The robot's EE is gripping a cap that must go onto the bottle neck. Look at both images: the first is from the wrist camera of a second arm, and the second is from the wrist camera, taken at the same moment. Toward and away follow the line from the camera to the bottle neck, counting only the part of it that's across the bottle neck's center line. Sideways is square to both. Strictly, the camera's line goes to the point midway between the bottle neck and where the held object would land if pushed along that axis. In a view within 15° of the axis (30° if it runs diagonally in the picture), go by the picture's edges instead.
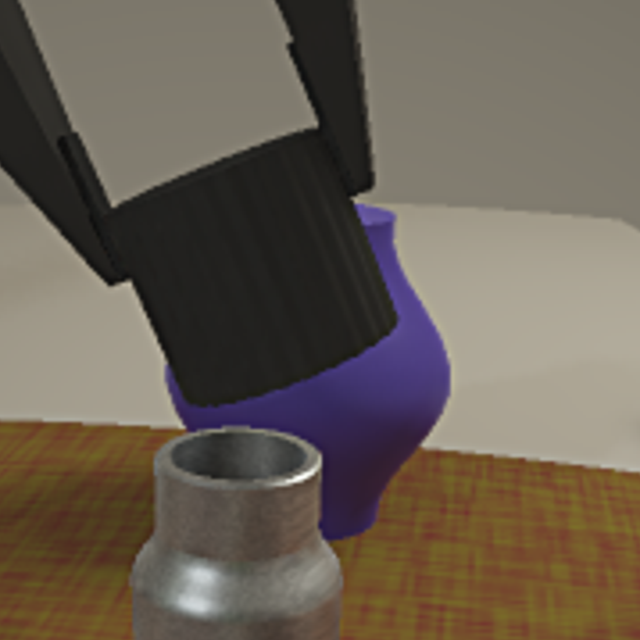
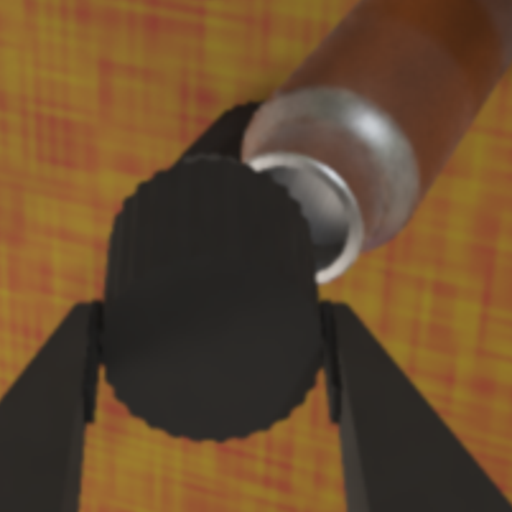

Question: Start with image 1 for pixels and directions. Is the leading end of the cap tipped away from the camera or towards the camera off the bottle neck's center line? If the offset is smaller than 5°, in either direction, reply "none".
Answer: none
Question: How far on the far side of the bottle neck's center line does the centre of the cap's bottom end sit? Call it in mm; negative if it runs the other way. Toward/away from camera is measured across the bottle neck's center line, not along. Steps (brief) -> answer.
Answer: Image 1: leading end at [290, 357], bottle neck at [238, 454]
Image 2: leading end at [210, 248], bottle neck at [290, 221]
Let g be the gap along the axis, d the offset away from image 1's camera, and s the offset to the right in image 1
s ≈ 6.6 mm
In image 1 it looks 12.6 mm out along the axis: 0.93 g + 0.36 d - 0.01 s = 12.6
In image 2 it looks -6.6 mm across the axis (right is positive): 0.62 d - 0.78 s = -6.6
Solving: g = 14.5 mm, d = -2.3 mm
Answer: -2.3
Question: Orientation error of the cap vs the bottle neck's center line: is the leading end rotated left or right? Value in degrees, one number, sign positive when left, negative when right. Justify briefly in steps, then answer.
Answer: Leading end at [290, 357]
20 mm back along its center line: [230, 214]
If it were straight, that would be at [294, 204]
The difference has a component of 64.0 px left
At about 8.21 px/mm, that's 64.0 / 8.21 = 7.8 mm
Its rear end leans asin(7.8 / 20) = 23° that way, so its leading end points right
Answer: -23
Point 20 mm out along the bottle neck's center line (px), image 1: [239, 310]
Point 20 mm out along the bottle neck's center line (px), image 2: [240, 285]
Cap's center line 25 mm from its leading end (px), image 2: [211, 346]
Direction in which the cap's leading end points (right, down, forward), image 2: [0.00, -0.49, 0.87]
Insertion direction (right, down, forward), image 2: [0.39, -0.45, 0.80]
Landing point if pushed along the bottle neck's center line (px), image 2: [247, 204]
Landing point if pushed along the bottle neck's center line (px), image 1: [287, 462]
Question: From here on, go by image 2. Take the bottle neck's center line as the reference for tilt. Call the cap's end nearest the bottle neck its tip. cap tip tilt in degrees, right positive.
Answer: -19
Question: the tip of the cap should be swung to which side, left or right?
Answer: right
